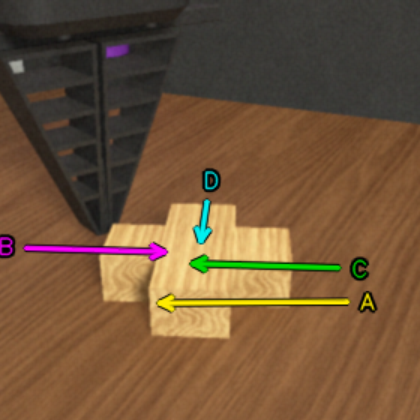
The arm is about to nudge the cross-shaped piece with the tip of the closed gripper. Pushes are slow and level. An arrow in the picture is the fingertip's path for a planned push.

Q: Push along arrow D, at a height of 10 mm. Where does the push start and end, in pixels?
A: From (207, 201) to (200, 241)

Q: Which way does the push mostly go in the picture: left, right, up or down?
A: down

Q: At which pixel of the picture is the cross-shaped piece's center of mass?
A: (197, 264)

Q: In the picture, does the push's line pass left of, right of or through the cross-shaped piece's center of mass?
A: Through it

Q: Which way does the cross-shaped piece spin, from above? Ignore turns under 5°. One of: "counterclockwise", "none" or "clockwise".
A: none
